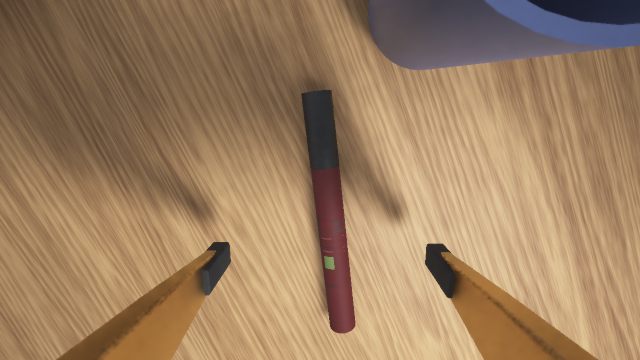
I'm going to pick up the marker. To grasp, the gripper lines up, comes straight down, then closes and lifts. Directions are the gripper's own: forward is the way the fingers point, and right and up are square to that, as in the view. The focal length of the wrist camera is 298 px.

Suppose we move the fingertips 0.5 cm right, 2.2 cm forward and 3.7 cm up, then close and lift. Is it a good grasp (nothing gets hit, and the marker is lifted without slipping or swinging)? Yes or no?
Yes

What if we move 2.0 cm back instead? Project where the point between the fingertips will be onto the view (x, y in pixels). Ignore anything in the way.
[327, 273]

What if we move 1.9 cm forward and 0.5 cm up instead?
[327, 230]

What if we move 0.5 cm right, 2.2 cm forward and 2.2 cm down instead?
[335, 270]
